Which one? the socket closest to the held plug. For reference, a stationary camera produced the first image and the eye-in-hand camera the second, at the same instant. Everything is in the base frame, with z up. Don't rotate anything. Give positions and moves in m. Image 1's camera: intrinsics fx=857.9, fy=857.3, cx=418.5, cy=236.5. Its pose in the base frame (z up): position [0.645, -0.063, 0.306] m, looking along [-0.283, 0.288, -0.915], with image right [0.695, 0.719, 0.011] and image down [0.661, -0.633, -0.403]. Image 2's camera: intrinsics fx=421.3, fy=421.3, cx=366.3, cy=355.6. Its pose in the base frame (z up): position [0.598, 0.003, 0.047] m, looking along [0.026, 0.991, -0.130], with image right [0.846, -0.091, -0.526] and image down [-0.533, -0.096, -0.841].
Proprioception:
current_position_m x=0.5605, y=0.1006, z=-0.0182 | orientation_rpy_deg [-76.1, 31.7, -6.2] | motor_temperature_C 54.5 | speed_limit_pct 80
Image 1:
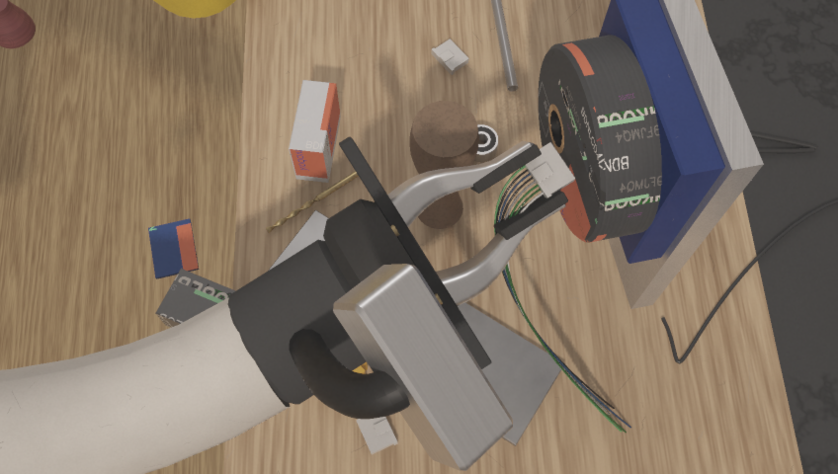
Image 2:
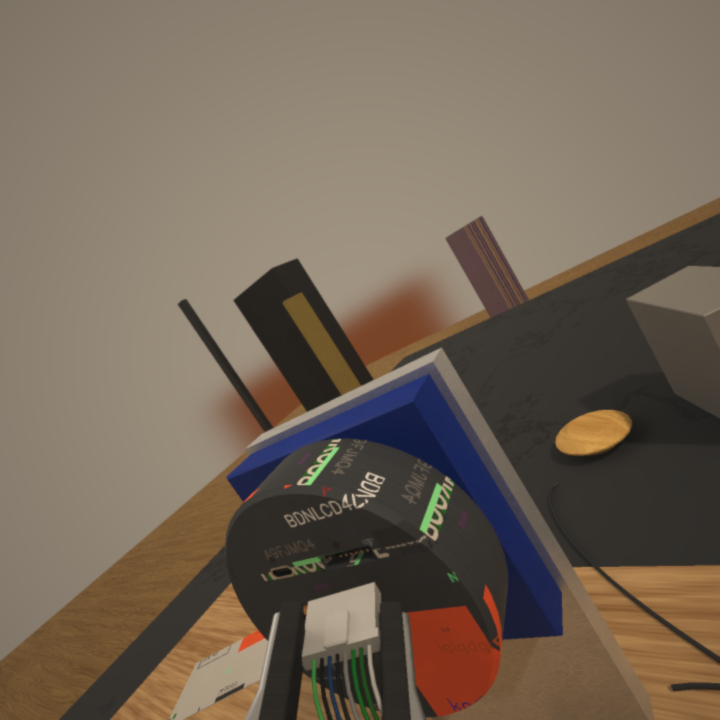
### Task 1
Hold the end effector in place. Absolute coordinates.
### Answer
x=0.5605, y=0.1006, z=-0.0182
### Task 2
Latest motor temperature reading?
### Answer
54.5 C
